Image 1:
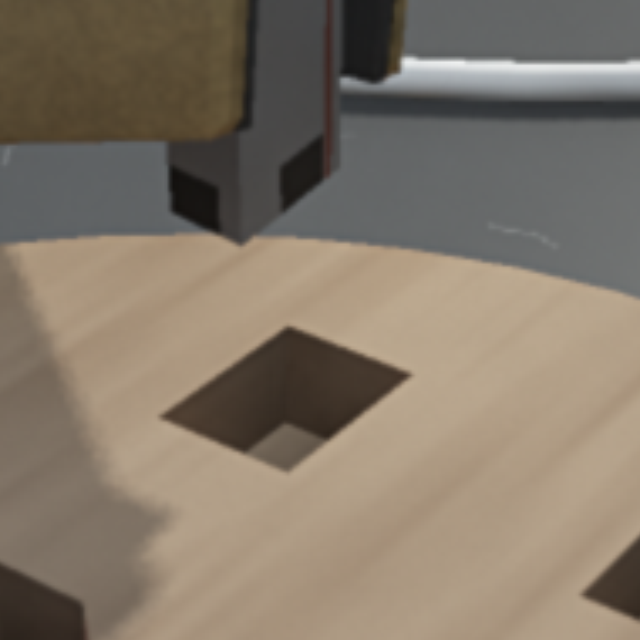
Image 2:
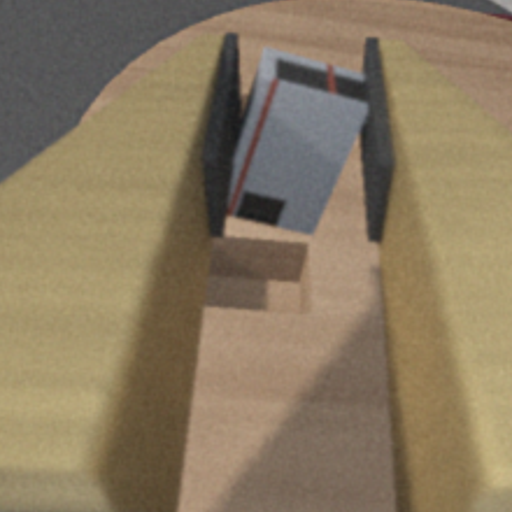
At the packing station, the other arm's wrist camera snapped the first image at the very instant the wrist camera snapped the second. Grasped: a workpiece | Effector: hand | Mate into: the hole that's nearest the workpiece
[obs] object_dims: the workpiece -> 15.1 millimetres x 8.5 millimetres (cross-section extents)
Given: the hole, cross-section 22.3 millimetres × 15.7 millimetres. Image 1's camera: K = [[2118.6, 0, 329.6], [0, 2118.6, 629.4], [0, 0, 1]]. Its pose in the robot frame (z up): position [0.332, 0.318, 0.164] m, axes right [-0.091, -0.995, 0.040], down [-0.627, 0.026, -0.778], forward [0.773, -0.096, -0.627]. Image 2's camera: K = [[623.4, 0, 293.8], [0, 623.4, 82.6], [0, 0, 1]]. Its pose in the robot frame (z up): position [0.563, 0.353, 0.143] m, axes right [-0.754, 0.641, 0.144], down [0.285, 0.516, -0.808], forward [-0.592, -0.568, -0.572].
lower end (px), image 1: (256,191)
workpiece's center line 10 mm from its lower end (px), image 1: (254,101)
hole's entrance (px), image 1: (288,395)
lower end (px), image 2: (266,206)
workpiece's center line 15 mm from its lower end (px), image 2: (294,131)
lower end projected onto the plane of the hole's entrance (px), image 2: (251,291)
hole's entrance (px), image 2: (249,272)
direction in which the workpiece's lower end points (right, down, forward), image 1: [-0.01, 0.66, 0.75]
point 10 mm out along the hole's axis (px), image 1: (291,308)
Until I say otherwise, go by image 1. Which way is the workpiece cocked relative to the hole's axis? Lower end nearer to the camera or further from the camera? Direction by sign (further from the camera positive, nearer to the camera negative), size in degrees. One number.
+9.6
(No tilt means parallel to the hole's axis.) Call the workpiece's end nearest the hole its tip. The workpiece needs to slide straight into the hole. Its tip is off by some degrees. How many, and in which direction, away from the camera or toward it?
9.6 degrees, away from the camera.
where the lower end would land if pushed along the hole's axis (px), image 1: (252,384)
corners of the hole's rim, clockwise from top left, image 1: (157,417), (288,325), (414,374), (287,473)
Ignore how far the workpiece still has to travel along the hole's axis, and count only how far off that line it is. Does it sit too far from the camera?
Yes.
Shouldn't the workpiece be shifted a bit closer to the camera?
Yes
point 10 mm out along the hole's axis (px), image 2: (255,235)
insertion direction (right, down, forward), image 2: [-0.14, 0.81, 0.57]
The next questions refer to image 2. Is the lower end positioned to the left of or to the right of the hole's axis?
right
